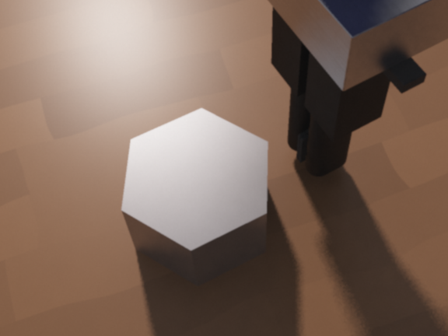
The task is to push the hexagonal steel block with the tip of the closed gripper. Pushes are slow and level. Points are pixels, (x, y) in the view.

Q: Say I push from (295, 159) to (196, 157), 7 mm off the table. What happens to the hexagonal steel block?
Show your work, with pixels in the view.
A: In the view, it goes mostly left.
The center of mass is at (199, 196). Projected to the push's height, it's at (201, 210).
The push's line passes above the center of mass.
Pushing left, above the center of mass, turns it counterclockwise.
Answer: It slides, and turns counterclockwise by about 40° (seen from above).
